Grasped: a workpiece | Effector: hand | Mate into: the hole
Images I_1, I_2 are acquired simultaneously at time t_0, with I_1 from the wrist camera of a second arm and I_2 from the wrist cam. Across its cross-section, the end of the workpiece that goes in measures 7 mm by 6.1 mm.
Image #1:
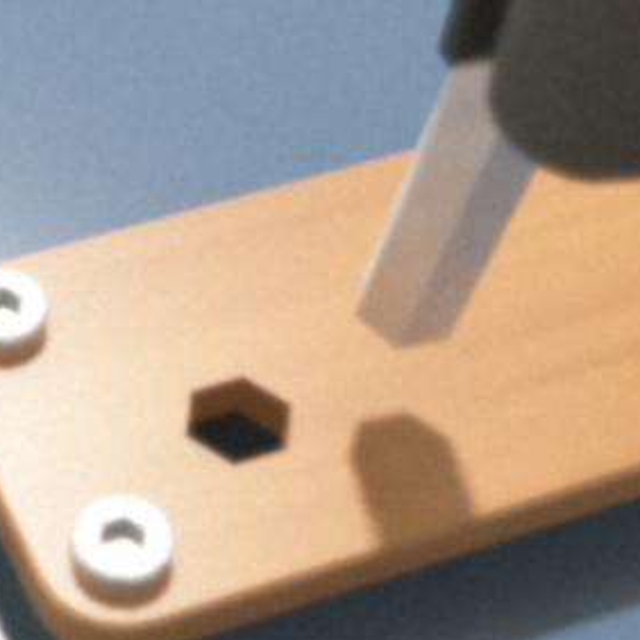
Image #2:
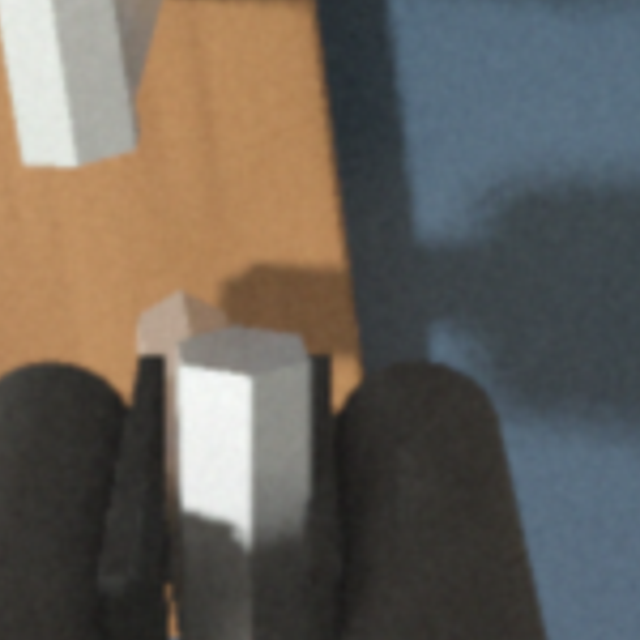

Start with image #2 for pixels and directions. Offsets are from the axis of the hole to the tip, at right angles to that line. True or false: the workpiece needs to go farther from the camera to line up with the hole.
True

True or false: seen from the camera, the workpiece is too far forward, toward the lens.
True

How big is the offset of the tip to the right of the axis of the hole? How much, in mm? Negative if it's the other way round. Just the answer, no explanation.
-1.9

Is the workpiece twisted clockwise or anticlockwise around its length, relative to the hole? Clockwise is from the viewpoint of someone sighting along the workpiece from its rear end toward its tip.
Clockwise

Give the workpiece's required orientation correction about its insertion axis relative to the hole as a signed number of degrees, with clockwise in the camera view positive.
-7°

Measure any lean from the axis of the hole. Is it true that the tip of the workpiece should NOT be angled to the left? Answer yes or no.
yes

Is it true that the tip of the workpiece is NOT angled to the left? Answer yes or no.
no

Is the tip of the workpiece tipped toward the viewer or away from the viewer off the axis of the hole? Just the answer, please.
Away
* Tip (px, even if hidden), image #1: (404, 310)
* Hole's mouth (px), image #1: (238, 420)
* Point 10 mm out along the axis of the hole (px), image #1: (263, 315)
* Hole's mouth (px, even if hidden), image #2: (197, 426)
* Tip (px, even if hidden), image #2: (181, 335)
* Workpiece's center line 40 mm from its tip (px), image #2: (232, 597)
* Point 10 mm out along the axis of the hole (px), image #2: (191, 484)
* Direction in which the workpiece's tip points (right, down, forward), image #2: [-0.12, -0.24, 0.96]
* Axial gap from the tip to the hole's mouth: 7.3 mm
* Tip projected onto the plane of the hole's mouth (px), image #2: (186, 299)
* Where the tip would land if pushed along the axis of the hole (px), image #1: (379, 385)

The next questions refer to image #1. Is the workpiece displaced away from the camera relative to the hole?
Yes

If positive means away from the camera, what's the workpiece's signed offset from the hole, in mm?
+5.9 mm
